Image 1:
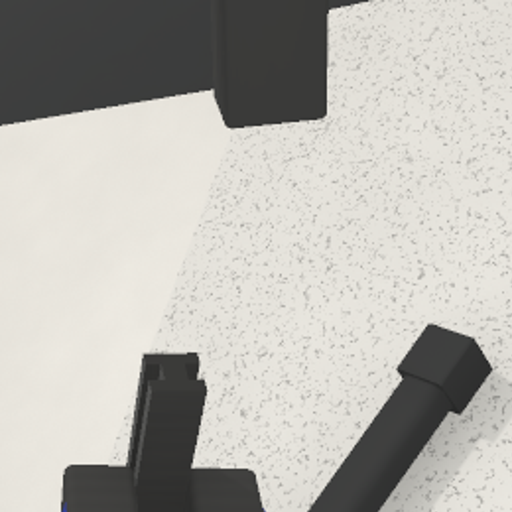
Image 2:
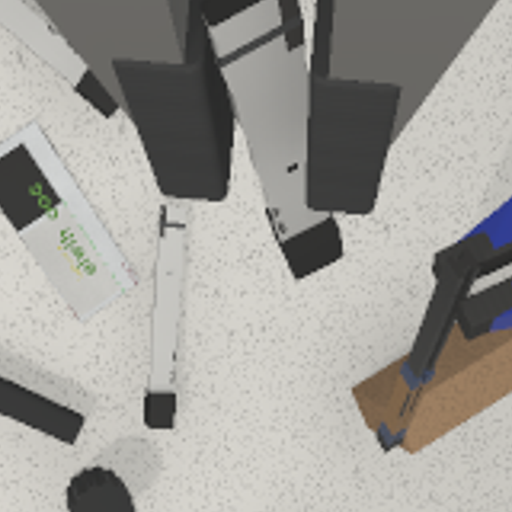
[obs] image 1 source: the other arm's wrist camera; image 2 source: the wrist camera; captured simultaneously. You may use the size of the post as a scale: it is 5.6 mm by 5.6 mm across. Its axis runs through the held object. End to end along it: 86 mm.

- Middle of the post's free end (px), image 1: (174, 371)
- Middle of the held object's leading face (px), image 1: (268, 107)
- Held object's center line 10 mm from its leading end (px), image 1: (267, 16)
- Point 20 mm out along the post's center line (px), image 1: (204, 203)
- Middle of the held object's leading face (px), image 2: (308, 245)
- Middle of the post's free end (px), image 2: (463, 263)
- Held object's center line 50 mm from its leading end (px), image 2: (283, 142)
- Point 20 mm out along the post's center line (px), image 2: (485, 211)
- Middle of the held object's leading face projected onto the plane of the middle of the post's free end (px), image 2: (307, 272)
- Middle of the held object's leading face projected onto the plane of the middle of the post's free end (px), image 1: (250, 193)
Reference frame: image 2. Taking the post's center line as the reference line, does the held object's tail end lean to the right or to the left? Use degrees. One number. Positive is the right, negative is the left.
-3
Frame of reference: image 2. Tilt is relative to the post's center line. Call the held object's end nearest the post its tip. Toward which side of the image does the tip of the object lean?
Right
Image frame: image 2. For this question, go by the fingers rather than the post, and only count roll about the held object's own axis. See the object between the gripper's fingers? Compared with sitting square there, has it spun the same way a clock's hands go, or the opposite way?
It has spun the opposite way to a clock's hands, by 31°.
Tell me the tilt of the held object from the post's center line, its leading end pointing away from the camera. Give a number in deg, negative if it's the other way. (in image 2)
14
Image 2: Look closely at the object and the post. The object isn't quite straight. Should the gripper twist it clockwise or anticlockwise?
anticlockwise
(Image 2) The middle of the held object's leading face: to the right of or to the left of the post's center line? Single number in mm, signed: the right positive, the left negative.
-32.4
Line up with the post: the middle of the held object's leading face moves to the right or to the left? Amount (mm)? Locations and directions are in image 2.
Right, 32.4 mm
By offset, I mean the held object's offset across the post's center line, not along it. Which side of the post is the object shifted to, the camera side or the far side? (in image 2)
The camera side, 10.5 mm.
